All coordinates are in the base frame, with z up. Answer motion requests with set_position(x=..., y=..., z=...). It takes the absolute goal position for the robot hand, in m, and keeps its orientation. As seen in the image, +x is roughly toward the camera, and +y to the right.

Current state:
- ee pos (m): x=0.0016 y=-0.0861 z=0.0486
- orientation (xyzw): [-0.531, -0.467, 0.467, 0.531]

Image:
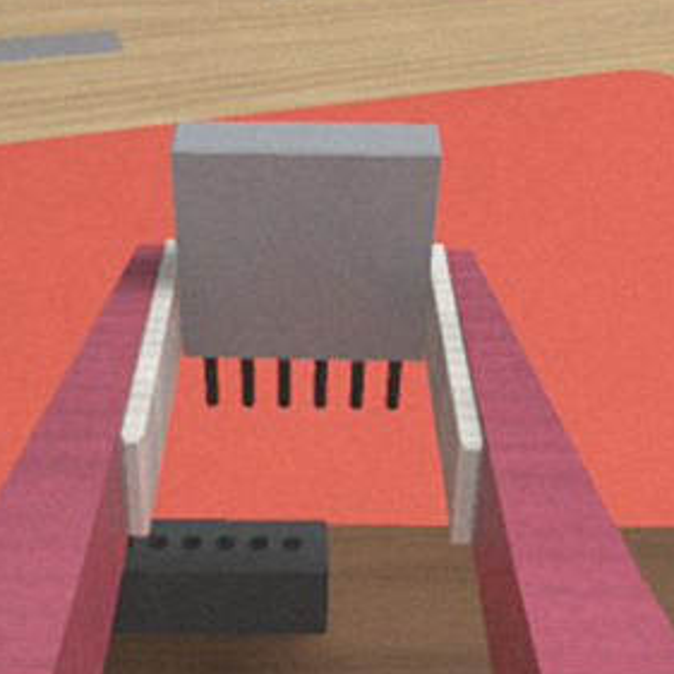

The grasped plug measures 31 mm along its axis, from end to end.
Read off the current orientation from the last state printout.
[-0.531, -0.467, 0.467, 0.531]
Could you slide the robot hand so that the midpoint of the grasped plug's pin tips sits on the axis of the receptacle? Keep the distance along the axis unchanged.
set_position(x=0.0007, y=-0.0956, z=0.0486)
